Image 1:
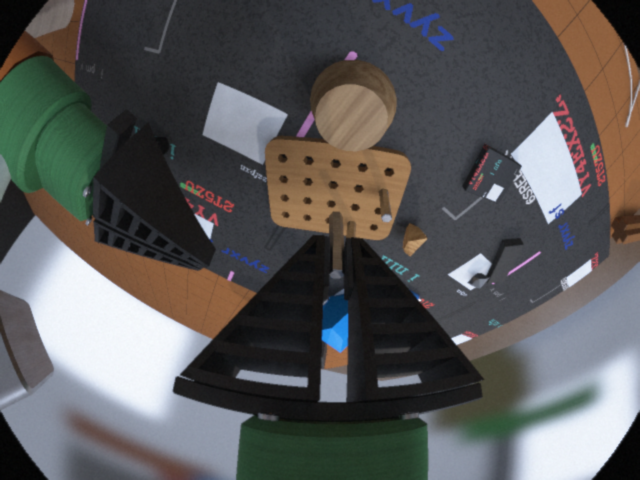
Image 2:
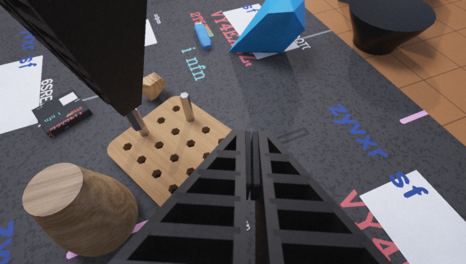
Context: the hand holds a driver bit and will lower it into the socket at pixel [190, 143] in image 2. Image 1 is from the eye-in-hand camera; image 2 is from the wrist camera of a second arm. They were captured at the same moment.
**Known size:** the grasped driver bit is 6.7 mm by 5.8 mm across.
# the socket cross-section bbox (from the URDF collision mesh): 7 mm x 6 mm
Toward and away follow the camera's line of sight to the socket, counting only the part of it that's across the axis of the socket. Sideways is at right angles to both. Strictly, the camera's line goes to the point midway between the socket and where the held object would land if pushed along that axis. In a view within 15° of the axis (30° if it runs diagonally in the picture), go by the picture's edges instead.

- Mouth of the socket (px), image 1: [331, 204]
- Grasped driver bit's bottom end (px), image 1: [336, 215]
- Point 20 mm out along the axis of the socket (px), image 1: [327, 222]
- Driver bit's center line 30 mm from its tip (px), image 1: [336, 265]
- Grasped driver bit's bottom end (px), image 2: [138, 127]
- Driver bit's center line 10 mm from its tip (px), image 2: [131, 114]
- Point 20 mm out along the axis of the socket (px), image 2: [185, 127]
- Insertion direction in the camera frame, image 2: [0.02, 0.57, 0.82]
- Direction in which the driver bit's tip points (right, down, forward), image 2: [0.10, 0.63, 0.77]
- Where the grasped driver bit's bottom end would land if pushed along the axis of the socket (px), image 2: [159, 163]
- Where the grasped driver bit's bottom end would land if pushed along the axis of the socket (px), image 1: [342, 173]
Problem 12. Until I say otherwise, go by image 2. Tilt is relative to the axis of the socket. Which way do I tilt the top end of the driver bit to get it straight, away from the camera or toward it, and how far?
Toward the camera, 6.1 degrees
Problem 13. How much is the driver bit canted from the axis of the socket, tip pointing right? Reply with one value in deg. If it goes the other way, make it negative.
+1.9
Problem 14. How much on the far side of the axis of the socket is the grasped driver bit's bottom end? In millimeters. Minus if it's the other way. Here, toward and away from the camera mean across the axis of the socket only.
-5.2
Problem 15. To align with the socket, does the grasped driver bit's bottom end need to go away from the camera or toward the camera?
Away
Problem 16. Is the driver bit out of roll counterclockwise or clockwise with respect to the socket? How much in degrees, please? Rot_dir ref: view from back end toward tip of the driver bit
0.0°
